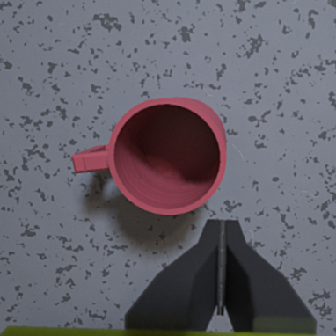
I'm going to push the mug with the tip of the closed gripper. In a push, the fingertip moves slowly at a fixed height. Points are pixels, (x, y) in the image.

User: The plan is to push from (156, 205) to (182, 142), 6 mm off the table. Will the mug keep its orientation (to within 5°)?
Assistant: No
